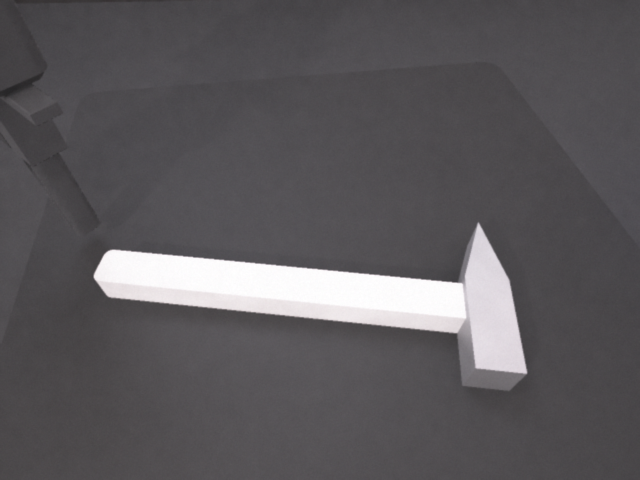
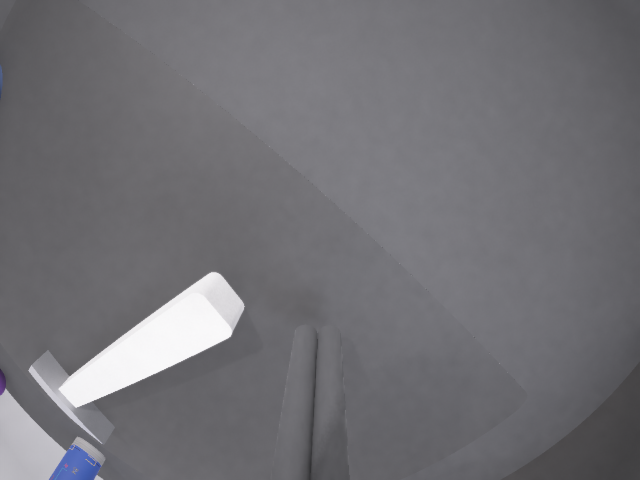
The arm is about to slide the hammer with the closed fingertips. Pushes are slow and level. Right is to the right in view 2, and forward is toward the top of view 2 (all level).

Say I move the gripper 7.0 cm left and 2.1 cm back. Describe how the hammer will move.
It slides along with almost no turn.
